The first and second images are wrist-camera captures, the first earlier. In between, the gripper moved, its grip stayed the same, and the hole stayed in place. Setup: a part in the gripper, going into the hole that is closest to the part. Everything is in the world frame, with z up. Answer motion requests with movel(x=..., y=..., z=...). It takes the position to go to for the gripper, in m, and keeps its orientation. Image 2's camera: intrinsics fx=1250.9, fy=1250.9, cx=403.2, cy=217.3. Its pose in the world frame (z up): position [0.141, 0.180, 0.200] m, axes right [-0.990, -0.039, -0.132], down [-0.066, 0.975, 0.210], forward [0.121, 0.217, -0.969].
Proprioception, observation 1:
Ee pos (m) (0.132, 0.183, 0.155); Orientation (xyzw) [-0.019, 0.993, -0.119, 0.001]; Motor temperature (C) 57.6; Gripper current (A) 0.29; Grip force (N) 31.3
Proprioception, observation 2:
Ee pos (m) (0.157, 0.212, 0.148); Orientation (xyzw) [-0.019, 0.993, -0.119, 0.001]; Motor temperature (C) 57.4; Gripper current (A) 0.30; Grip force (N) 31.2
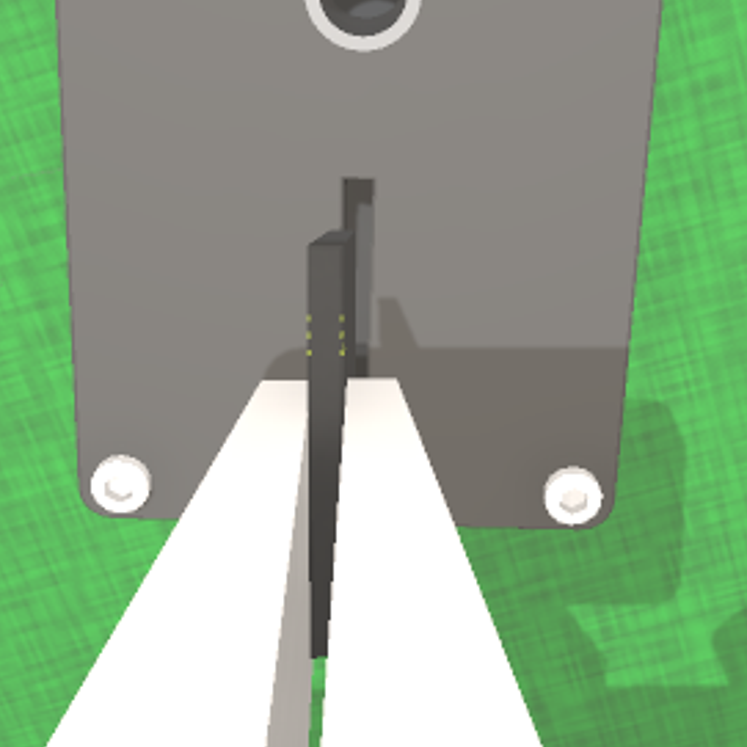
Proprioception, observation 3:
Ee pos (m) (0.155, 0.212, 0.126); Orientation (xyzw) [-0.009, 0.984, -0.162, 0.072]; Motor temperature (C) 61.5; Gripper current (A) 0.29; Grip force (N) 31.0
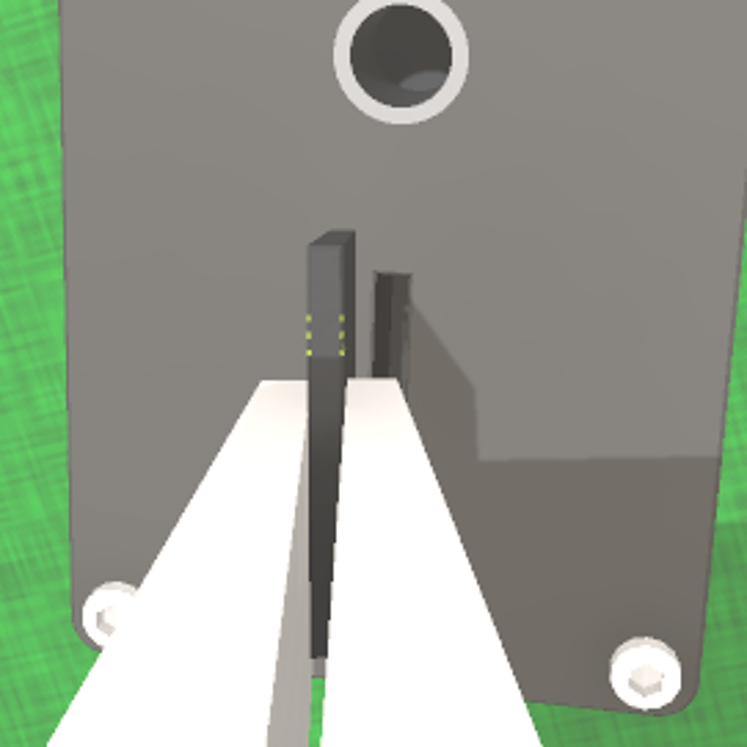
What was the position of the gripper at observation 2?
(0.157, 0.212, 0.148)

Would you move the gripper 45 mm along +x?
movel(x=0.200, y=0.212, z=0.126)
